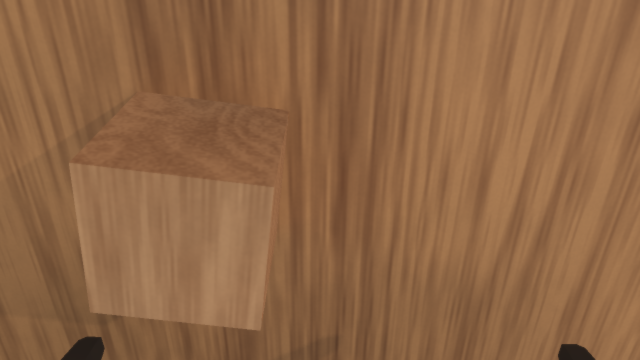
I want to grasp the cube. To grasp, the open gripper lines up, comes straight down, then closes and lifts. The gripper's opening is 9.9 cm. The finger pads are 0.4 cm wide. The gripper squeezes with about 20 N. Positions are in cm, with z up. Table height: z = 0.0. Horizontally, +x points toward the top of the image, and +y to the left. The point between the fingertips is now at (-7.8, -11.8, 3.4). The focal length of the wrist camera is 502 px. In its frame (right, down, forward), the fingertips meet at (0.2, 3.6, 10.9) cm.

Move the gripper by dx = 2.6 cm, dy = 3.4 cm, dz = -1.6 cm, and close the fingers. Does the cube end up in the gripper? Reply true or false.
true
